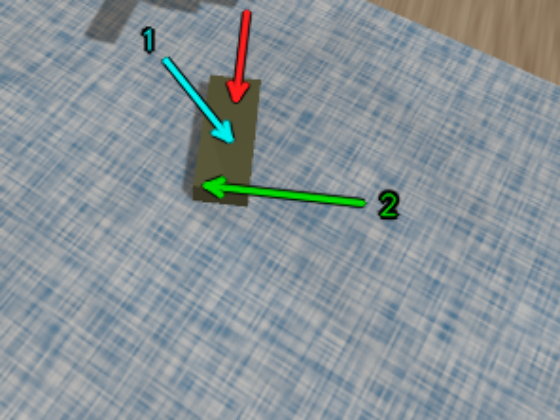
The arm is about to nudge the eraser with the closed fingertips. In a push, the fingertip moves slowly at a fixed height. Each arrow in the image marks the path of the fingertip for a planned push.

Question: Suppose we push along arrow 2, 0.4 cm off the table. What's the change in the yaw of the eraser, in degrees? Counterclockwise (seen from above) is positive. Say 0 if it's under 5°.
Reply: -49
